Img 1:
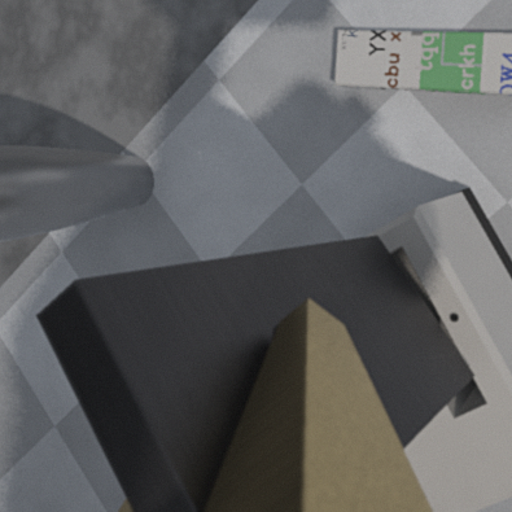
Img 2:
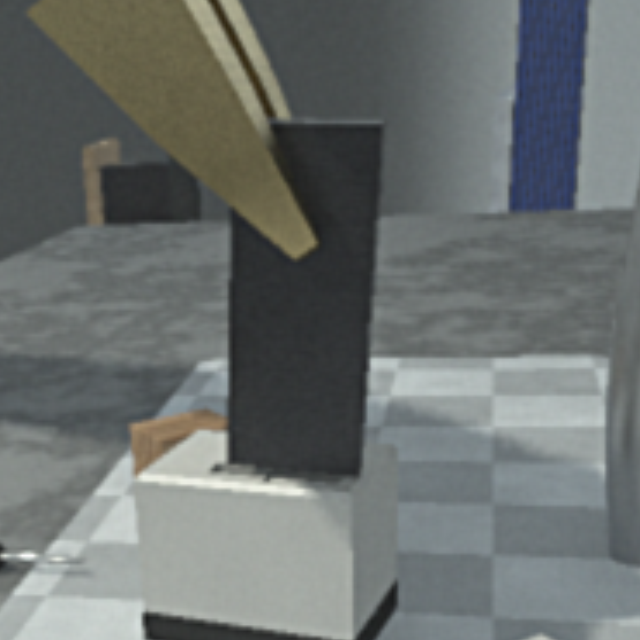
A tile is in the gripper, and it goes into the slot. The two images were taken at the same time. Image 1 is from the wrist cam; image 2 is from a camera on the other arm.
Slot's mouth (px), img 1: (427, 331)
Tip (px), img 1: (413, 311)
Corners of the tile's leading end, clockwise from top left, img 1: (355, 252), (377, 234), (475, 375), (450, 392)
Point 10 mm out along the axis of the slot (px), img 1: (414, 343)
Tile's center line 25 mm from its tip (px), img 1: (371, 332)
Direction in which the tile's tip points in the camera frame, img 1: [0.38, 0.08, 0.92]
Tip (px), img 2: (294, 466)
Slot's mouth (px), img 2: (276, 472)
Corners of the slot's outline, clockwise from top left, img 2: (206, 472), (218, 462), (347, 473), (337, 483)
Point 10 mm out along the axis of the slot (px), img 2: (275, 438)
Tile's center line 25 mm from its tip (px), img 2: (297, 379)
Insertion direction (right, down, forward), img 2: [0.08, 0.92, 0.39]
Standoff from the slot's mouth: 2 mm
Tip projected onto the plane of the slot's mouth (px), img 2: (294, 474)
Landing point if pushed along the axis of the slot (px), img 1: (416, 308)
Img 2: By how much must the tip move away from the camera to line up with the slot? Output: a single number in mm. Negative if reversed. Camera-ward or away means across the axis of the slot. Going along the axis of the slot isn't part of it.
+2
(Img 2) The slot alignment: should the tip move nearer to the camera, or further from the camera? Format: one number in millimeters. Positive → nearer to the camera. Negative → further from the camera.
-2
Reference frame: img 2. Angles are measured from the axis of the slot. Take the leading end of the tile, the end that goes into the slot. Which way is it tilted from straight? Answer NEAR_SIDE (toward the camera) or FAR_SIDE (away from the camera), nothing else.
FAR_SIDE
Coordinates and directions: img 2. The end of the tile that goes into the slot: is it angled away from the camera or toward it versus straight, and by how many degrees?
Away from the camera, 3.1°
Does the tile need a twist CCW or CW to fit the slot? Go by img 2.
It needs an 8.5° twist CW.
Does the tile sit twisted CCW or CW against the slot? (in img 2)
It sits twisted 8.5° CCW.
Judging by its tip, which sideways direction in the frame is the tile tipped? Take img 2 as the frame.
Left
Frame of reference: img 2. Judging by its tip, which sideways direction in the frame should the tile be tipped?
Right
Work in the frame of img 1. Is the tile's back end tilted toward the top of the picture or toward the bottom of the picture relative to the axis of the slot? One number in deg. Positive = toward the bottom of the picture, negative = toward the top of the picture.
-4.5
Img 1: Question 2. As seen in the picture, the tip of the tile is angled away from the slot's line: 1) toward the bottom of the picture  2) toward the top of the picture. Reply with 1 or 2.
1
